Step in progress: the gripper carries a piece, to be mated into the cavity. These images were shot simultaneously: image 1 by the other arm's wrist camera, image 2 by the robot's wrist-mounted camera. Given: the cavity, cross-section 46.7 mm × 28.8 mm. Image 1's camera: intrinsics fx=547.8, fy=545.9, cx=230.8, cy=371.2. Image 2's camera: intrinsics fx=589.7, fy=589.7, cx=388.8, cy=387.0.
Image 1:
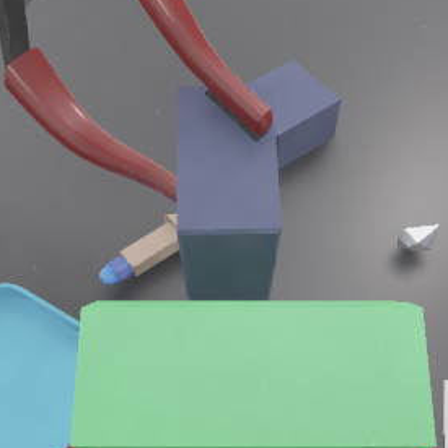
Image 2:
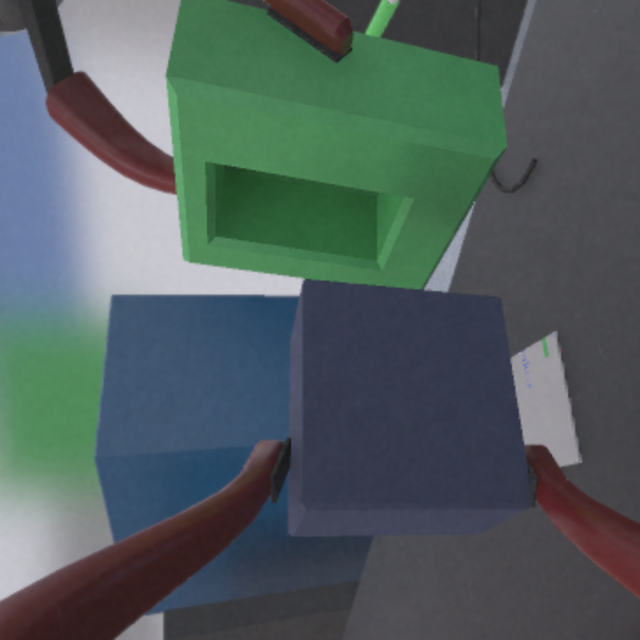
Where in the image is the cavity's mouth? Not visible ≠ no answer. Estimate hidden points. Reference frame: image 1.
(262, 349)

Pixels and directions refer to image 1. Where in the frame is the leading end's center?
(228, 274)

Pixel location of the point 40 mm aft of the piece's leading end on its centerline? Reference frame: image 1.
(225, 163)

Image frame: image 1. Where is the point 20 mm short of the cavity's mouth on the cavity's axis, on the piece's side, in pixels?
(261, 276)

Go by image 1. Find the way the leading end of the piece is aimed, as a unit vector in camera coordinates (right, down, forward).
[0.03, 0.95, -0.31]

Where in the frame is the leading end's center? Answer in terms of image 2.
(390, 317)

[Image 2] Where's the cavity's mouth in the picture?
(305, 223)

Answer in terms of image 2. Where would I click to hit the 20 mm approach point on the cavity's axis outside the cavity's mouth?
(301, 287)

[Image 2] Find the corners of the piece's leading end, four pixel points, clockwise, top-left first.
(306, 278), (494, 296), (456, 348), (294, 336)

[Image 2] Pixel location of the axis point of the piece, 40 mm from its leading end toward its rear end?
(401, 478)

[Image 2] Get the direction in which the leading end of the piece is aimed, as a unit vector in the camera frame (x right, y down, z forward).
[-0.06, -0.91, 0.41]

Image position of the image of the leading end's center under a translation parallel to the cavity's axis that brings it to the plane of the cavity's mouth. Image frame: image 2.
(389, 215)

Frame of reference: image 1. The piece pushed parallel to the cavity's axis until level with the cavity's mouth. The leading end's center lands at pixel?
(228, 372)

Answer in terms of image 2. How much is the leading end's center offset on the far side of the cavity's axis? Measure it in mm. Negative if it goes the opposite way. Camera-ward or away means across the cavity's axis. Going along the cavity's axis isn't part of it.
-4.8

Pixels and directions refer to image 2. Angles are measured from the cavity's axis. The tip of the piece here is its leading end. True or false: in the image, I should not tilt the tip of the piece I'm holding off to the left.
True

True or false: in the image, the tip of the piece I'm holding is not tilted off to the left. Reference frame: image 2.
False

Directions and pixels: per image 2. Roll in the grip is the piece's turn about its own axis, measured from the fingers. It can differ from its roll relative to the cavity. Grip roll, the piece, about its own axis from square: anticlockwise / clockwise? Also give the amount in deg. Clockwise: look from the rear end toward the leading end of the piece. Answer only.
Clockwise, 14°

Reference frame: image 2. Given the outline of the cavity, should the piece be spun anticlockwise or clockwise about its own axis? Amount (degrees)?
Clockwise, 1°

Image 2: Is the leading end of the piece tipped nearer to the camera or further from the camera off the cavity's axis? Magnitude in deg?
Further, 1°
